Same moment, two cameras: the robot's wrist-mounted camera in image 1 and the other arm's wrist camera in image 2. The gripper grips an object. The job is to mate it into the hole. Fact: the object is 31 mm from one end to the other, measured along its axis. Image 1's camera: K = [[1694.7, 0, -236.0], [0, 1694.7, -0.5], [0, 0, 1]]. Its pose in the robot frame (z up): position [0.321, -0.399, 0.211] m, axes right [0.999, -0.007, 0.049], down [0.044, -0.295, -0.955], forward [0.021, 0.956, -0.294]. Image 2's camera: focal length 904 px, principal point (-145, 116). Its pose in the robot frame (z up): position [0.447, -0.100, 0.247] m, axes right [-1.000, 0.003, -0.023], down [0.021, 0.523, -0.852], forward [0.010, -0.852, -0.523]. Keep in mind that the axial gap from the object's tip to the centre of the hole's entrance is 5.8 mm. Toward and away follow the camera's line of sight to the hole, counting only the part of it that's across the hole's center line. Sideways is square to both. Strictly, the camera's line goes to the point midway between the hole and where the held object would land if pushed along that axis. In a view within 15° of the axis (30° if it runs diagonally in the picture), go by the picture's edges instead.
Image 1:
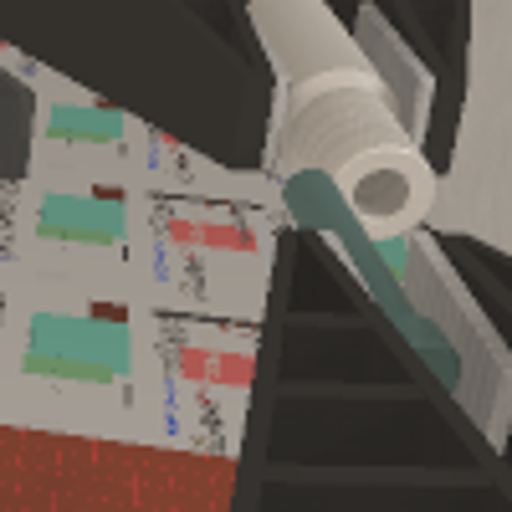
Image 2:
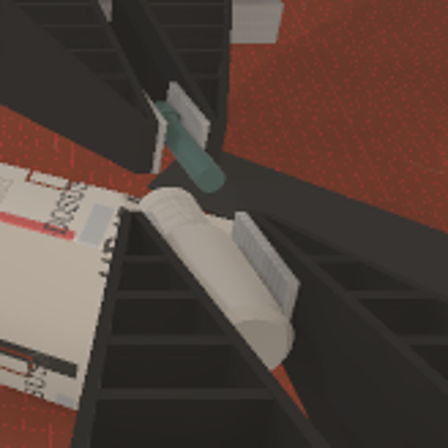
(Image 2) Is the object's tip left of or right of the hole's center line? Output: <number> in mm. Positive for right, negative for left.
+10.3
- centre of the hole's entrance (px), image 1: (382, 195)
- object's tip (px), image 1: (308, 191)
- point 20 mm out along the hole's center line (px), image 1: (452, 302)
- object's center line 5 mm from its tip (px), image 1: (324, 217)
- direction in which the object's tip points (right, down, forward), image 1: [-0.02, -0.42, 0.91]
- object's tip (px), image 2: (211, 180)
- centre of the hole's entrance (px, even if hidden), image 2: (165, 212)
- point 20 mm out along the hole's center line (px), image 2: (135, 162)
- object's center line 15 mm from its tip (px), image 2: (183, 146)
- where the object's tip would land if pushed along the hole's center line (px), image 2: (222, 195)
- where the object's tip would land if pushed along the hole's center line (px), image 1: (292, 163)
